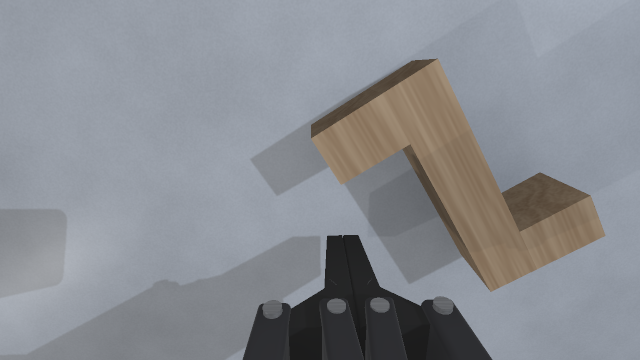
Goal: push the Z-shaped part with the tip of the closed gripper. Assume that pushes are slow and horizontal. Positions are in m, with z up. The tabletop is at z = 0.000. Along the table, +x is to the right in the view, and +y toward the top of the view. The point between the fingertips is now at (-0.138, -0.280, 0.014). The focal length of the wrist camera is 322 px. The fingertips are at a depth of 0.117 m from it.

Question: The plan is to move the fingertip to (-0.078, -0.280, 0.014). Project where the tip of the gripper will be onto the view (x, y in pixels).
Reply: (505, 254)

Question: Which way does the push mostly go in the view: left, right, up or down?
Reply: right

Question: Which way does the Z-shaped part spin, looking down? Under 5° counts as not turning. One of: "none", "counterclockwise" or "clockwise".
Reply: counterclockwise

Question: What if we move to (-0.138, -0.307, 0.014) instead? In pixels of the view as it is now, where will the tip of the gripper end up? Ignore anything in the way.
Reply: (340, 317)

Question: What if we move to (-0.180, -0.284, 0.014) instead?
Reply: (227, 268)
